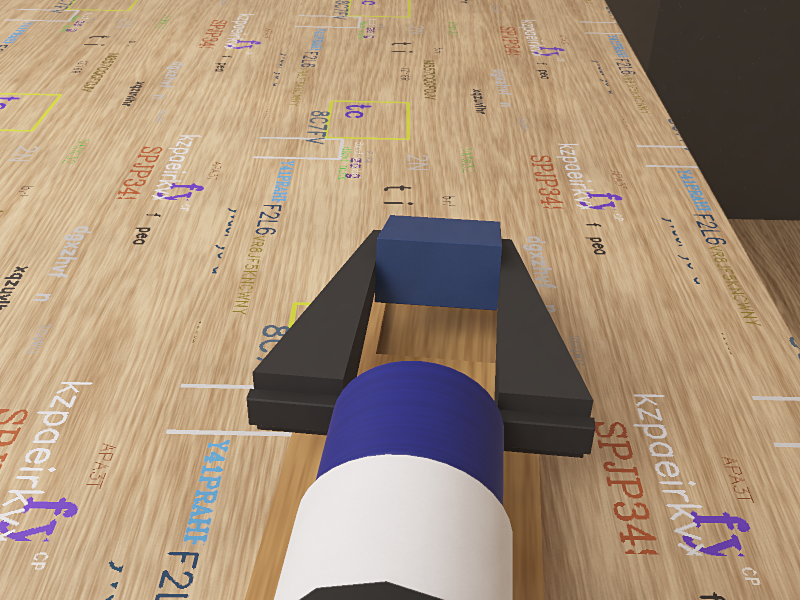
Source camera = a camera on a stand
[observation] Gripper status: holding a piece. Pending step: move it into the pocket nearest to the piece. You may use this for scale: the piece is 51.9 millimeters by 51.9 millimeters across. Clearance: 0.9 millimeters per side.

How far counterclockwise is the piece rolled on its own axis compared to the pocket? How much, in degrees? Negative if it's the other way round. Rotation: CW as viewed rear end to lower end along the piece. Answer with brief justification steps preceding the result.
Across its lower end, its midline runs from (381, 286) to (496, 294)
Matched to the pocket, that would run from (381, 286) to (496, 294)
So it's rolled about 0°
Answer: 0

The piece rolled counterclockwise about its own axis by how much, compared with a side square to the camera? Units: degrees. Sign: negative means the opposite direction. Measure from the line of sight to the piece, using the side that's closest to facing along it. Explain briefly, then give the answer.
Across its lower end, its midline runs from (381, 286) to (496, 294)
Square to the camera, that would run from (381, 287) to (496, 293)
So it's rolled about 2° clockwise
Answer: -2

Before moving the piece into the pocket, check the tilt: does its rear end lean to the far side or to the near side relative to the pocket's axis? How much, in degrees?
Far side, 19 degrees
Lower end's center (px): (438, 290)
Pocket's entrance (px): (440, 322)
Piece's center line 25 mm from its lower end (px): (441, 236)
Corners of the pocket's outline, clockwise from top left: (389, 285), (499, 293), (498, 363), (375, 353)
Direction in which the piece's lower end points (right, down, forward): [-0.04, 0.96, 0.28]
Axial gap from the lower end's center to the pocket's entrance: 18.2 mm
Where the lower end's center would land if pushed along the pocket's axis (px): (436, 322)
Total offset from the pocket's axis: 1.8 mm
